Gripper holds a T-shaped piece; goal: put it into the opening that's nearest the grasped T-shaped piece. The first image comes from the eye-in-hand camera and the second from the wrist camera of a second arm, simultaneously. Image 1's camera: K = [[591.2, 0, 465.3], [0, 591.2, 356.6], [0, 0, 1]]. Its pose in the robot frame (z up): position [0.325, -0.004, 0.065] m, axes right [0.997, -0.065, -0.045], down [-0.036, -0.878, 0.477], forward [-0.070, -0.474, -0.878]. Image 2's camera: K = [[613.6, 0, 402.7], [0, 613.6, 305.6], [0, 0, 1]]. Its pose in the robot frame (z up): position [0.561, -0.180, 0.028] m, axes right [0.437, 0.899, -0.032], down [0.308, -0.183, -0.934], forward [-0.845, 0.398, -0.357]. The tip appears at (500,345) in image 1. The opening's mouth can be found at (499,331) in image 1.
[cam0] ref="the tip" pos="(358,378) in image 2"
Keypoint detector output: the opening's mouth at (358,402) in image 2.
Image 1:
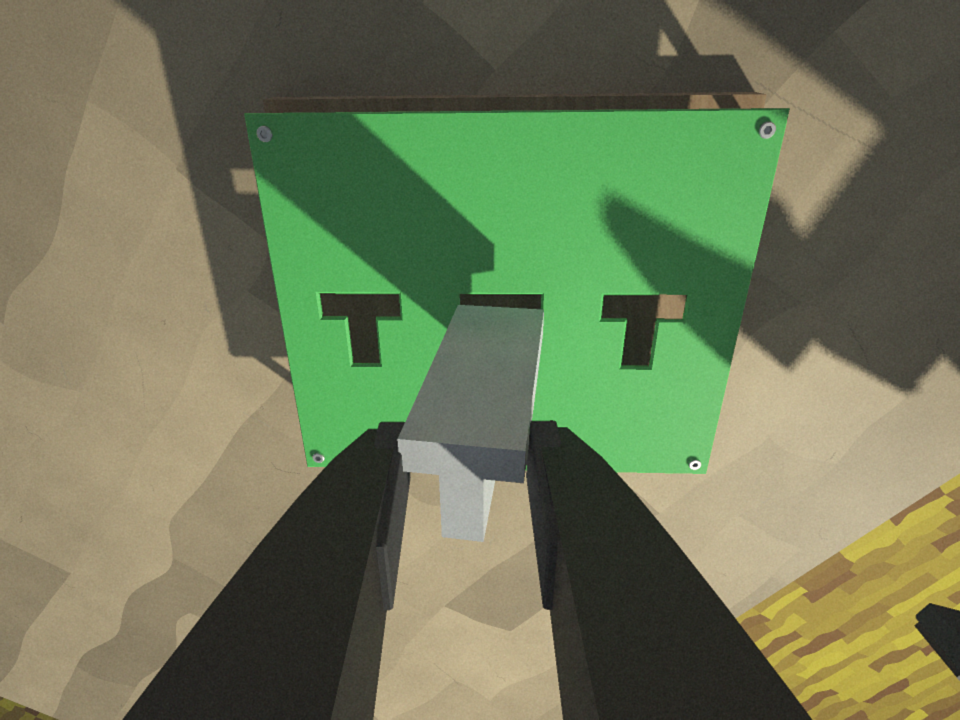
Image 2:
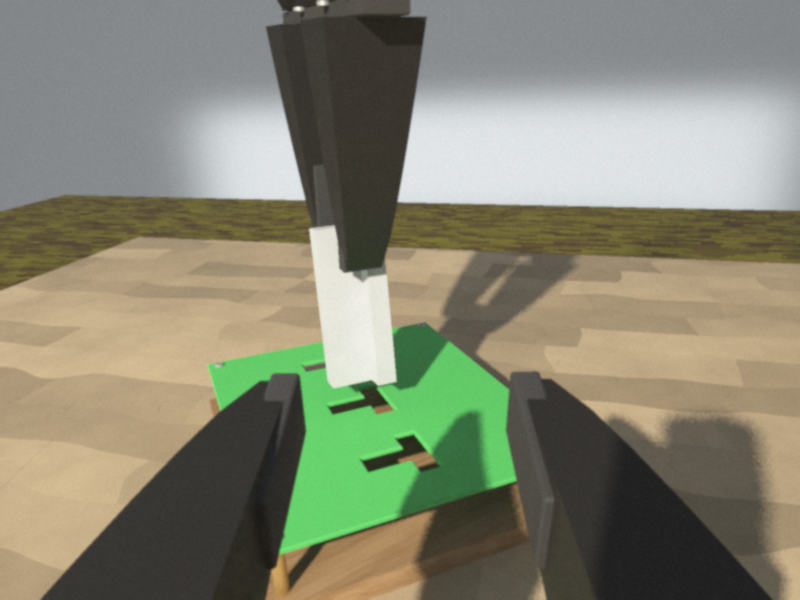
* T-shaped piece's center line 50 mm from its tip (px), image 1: (476,437)
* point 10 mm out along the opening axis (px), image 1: (500,345)
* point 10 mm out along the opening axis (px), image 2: (356,383)
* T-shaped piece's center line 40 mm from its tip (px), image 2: (349,294)
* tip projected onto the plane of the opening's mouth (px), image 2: (360,401)
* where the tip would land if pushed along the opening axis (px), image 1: (499,329)
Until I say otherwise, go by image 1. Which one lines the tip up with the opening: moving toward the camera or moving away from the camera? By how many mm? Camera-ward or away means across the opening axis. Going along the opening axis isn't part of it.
away, 1.0 mm
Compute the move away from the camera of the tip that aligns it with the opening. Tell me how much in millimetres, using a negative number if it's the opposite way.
+1.0
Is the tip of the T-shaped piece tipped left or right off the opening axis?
right
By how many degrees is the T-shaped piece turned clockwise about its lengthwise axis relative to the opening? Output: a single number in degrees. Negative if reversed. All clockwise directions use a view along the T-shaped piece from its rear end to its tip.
0
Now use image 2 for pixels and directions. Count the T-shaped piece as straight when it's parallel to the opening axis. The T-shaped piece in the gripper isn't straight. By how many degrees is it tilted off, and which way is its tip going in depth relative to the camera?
7°, tip toward the camera
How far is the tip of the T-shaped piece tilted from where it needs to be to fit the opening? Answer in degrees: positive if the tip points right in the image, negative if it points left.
+2°
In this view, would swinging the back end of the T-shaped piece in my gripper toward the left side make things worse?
Yes
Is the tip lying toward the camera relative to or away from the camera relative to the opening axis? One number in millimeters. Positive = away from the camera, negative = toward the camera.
+0.3
